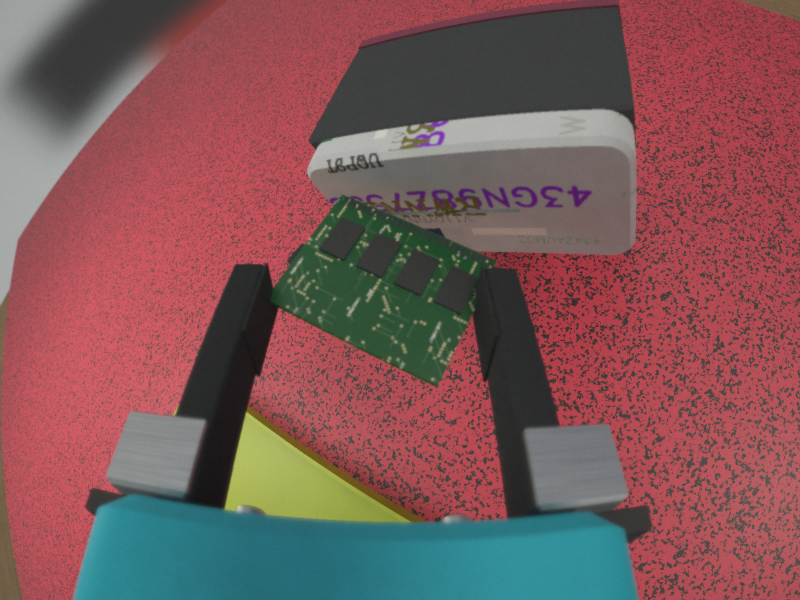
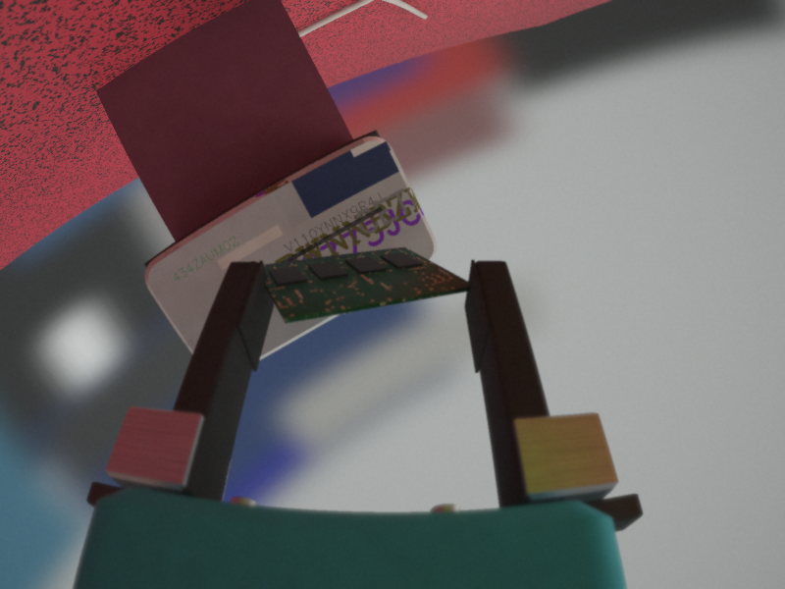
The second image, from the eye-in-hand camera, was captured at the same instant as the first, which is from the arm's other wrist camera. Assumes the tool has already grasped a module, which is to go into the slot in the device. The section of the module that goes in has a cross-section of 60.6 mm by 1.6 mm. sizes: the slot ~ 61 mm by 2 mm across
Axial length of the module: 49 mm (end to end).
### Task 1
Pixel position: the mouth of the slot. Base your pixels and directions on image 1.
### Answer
(439, 212)
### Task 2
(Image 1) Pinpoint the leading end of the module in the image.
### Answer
(416, 226)
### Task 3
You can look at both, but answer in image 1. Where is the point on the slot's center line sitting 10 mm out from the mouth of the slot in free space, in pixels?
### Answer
(433, 234)
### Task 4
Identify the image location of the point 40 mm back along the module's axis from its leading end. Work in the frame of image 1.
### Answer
(361, 318)
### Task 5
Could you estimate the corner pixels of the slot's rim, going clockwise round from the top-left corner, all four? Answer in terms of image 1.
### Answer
(369, 213), (517, 209), (518, 212), (371, 216)
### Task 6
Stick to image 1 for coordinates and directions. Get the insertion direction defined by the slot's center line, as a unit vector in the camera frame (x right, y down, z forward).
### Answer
[0.26, -0.89, 0.37]
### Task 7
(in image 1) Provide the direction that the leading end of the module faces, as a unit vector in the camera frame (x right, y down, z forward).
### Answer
[0.45, -0.79, 0.42]
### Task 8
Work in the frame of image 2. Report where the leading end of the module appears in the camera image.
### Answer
(333, 257)
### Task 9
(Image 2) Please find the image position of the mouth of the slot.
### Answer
(315, 244)
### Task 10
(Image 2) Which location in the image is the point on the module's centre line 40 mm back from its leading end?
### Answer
(377, 292)
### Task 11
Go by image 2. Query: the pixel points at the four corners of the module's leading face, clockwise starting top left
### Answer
(257, 265), (402, 247), (402, 250), (258, 269)
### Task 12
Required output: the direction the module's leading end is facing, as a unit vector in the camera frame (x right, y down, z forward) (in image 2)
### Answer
[-0.44, -0.34, 0.83]
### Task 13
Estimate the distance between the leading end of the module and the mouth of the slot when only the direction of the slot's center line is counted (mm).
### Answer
10.3 mm
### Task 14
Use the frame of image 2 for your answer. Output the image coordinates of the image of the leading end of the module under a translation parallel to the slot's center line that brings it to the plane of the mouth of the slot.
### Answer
(330, 252)
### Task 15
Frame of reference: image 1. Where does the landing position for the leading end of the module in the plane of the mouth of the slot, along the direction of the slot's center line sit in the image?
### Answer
(423, 203)
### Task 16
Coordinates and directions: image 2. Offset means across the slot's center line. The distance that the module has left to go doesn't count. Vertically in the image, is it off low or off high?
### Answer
Low
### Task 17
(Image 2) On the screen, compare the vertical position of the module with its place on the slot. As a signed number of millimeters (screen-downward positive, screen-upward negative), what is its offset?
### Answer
+3.4 mm
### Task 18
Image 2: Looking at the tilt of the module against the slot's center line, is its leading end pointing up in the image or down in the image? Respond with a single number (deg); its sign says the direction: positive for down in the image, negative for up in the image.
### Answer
-5.2
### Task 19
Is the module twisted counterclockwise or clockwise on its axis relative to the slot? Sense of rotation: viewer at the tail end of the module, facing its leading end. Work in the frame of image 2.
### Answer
Clockwise
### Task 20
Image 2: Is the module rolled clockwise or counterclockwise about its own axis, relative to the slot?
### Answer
Clockwise
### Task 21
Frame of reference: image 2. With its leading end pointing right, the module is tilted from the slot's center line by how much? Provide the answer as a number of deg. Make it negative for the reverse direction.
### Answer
-11.8
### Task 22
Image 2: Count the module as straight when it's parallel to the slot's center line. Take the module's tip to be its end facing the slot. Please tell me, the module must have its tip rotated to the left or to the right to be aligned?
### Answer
To the right.
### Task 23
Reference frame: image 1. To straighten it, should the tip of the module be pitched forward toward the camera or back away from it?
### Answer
The tip should be pitched forward toward the camera.
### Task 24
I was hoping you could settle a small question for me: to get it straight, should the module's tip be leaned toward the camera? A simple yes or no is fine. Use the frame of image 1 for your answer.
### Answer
Yes
